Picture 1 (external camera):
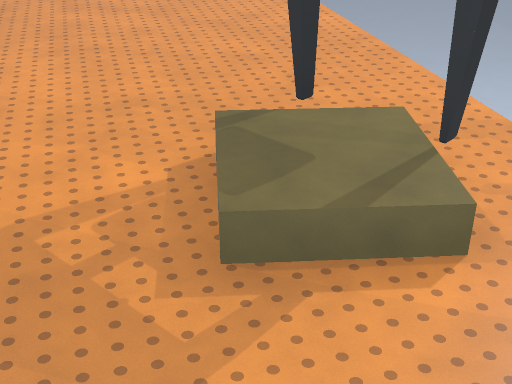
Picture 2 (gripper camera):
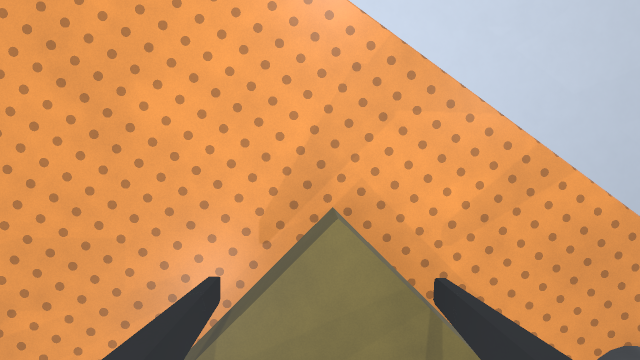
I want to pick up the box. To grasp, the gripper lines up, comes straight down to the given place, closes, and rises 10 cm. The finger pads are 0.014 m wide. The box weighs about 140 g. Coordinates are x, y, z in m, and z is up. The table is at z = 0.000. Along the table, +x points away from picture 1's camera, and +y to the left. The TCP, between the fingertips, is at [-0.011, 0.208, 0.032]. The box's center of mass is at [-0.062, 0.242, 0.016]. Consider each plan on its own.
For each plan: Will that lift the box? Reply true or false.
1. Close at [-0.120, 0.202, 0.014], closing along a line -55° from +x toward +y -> false
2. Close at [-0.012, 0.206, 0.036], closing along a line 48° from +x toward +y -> false
